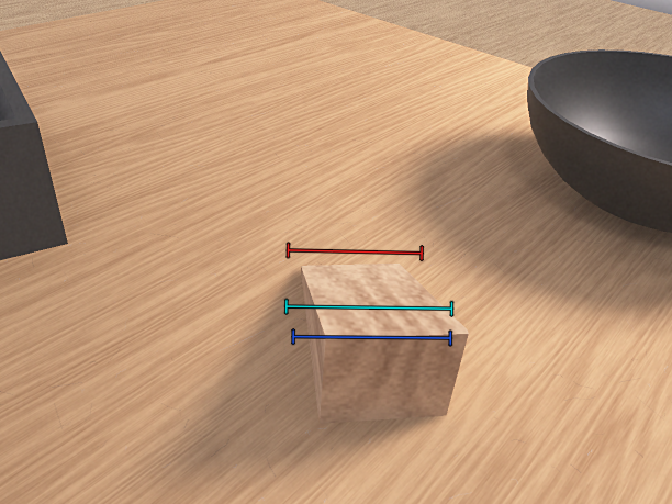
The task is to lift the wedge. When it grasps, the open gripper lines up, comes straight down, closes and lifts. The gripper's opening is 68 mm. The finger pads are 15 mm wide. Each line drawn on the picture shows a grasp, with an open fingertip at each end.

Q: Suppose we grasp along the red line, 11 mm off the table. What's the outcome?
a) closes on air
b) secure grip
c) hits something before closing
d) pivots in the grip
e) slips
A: a
